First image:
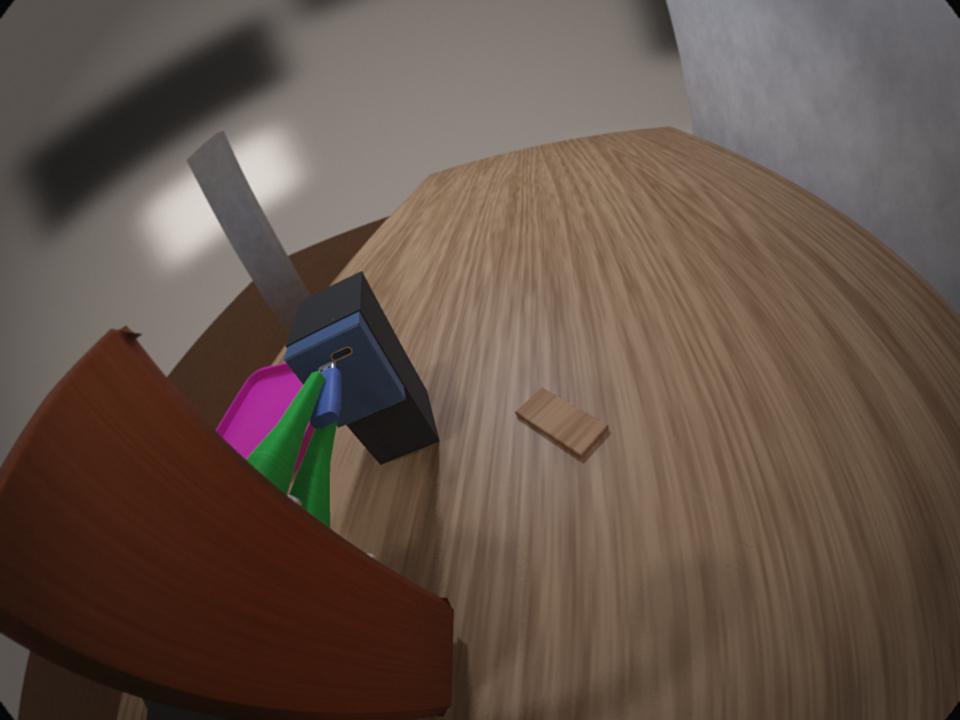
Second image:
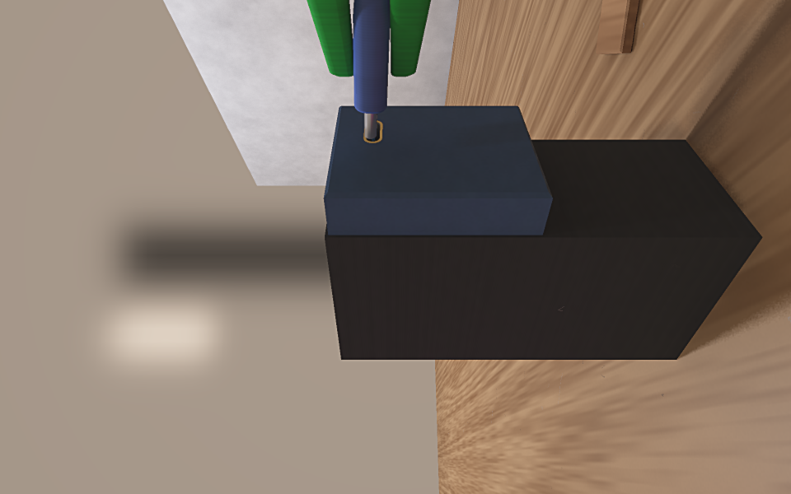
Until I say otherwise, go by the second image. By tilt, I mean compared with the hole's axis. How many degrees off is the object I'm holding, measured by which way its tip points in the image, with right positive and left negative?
-2.5°

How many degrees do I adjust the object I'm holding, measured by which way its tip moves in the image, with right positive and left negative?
2.5°

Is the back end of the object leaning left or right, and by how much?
Right, 2.5°

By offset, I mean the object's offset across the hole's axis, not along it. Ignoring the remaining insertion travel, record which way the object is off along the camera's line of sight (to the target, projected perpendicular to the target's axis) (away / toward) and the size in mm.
Toward, 6 mm
